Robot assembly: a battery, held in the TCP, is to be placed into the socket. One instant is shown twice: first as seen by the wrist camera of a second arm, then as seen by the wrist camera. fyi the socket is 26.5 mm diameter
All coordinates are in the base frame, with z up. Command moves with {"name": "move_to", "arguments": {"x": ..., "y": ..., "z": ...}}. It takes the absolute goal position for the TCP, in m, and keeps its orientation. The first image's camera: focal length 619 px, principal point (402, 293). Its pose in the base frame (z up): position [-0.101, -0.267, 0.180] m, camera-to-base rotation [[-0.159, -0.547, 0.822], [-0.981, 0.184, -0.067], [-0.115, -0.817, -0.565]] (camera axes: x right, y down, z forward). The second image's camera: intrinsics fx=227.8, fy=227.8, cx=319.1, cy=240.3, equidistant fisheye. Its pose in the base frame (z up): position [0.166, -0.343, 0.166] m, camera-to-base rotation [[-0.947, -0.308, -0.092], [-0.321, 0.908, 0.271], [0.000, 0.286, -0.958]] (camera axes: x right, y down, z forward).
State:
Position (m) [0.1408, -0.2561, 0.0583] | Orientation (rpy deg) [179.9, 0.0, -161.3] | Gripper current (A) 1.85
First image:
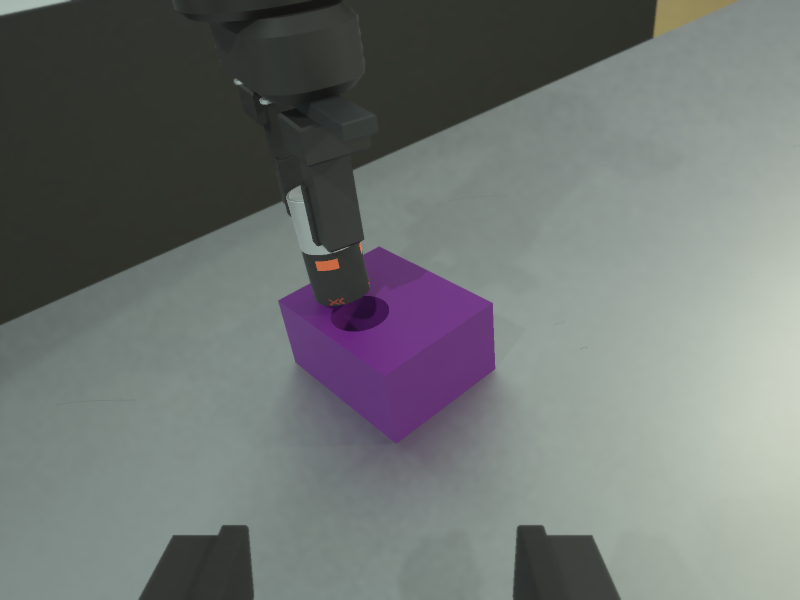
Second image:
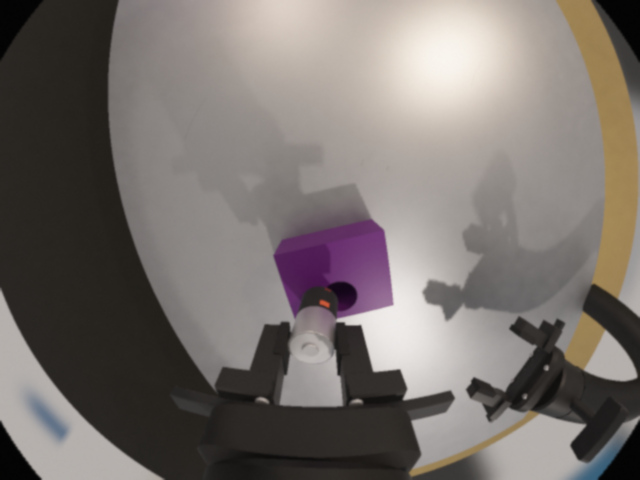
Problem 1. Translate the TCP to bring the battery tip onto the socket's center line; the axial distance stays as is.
{"name": "move_to", "arguments": {"x": 0.1271, "y": -0.2621, "z": 0.0583}}
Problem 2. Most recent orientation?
[179.9, 0.0, -161.3]
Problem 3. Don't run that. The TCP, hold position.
{"name": "move_to", "arguments": {"x": 0.1408, "y": -0.2561, "z": 0.0583}}
